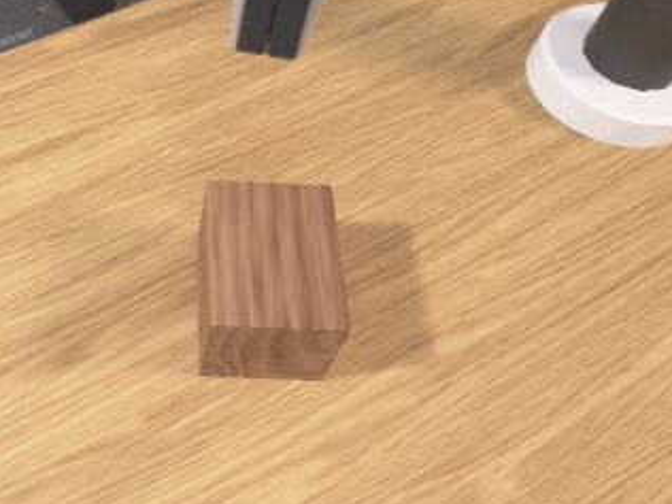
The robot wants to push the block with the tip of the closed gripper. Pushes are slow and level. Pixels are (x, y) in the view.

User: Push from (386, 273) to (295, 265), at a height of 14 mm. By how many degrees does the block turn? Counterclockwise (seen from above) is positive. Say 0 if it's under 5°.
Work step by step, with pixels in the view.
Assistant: In the view, it goes mostly left.
The center of mass is at (264, 281). Projected to the push's height, it's at (261, 292).
The push's line passes above the center of mass.
Pushing left, above the center of mass, turns it counterclockwise.
Answer: 31
